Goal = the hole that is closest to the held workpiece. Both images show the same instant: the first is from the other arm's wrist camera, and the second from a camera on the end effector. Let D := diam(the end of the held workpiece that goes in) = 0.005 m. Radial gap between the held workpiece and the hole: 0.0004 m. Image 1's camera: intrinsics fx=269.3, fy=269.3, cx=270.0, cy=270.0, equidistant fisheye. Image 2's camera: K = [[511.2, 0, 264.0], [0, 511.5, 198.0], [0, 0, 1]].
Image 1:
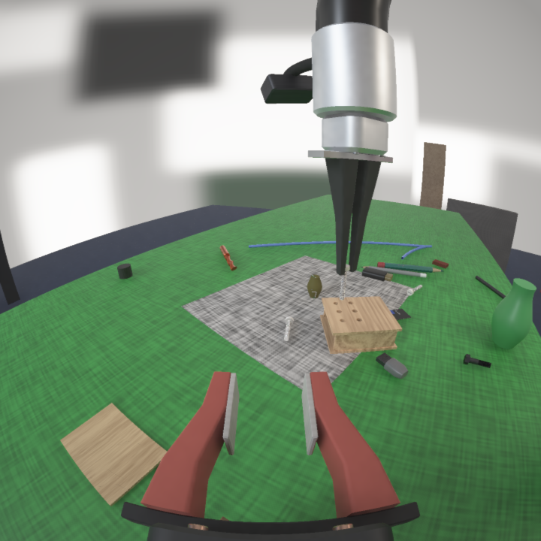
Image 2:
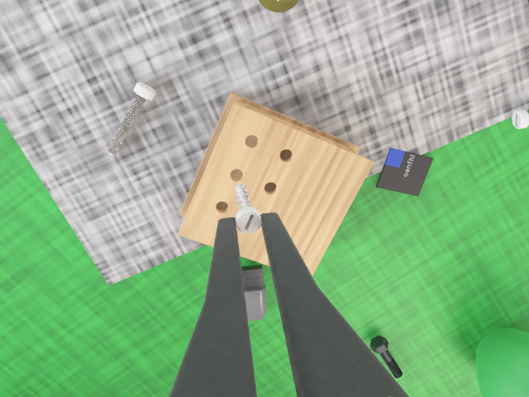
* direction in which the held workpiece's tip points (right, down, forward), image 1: [0.01, 0.93, 0.36]
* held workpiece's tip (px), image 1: x=341, y=299
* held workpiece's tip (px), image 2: x=240, y=188
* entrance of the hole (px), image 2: x=236, y=175
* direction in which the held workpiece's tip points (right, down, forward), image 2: [-0.13, -0.36, 0.93]
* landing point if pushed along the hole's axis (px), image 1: x=340, y=311
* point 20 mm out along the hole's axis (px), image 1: x=341, y=294
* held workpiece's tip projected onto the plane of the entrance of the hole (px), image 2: x=238, y=177

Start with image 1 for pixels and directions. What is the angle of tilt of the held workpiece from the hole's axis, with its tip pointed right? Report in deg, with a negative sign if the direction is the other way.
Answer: 1

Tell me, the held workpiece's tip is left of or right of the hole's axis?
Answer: right

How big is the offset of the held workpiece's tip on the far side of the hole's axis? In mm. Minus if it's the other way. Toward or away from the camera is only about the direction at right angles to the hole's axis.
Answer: -0.2

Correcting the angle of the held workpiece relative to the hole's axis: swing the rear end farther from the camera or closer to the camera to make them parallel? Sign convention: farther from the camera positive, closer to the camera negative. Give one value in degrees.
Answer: -2
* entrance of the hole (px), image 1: x=339, y=311
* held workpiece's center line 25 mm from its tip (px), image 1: x=344, y=276
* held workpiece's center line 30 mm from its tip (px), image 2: x=247, y=215
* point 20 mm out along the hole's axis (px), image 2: x=239, y=191
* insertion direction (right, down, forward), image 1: [0.01, 0.92, 0.39]
